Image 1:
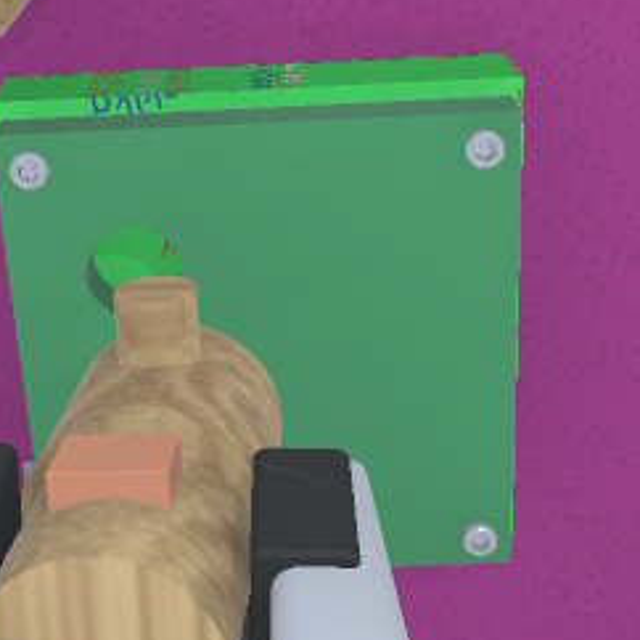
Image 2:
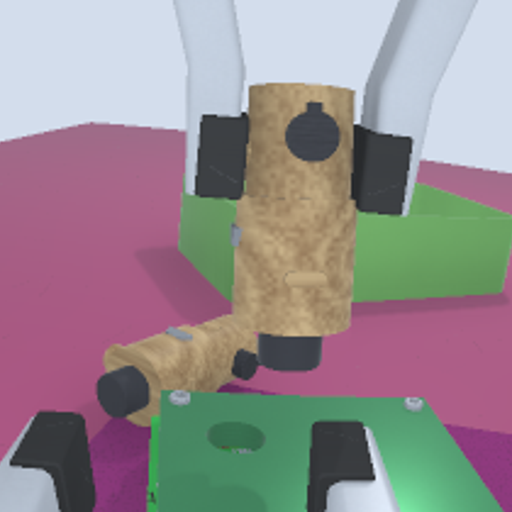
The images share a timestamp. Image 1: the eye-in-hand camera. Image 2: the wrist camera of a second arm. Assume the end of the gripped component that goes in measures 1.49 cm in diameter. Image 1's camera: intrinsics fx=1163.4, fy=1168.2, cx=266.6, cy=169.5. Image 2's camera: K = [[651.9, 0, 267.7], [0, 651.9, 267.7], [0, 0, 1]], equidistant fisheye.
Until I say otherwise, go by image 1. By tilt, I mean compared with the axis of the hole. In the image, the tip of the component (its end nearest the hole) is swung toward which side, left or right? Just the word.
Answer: right

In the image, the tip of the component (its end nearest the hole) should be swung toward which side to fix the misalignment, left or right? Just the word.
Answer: left

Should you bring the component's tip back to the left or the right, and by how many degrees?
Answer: The left, 4.5°

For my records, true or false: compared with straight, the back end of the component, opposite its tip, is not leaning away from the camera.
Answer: True

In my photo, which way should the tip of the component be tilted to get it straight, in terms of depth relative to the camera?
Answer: Toward the camera

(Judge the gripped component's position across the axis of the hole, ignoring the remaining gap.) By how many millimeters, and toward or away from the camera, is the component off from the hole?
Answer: 3.8 mm away from the camera.

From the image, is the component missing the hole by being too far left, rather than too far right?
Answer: No
